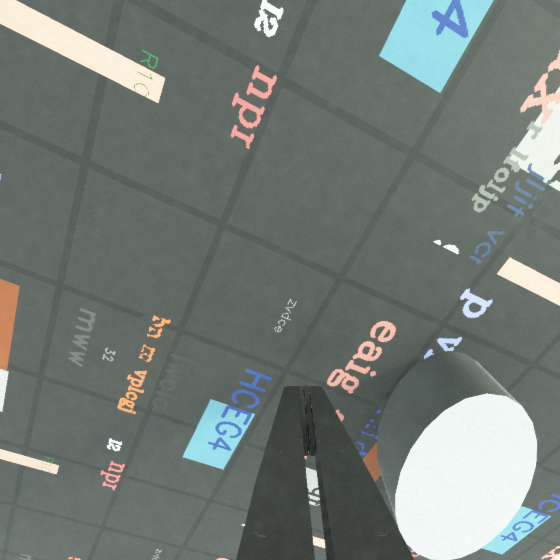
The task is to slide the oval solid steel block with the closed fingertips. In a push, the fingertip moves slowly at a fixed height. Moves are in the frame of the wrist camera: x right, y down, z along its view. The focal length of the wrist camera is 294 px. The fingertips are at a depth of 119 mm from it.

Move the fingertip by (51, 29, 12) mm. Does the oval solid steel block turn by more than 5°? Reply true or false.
false

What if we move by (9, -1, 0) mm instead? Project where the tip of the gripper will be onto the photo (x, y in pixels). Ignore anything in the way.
(323, 387)
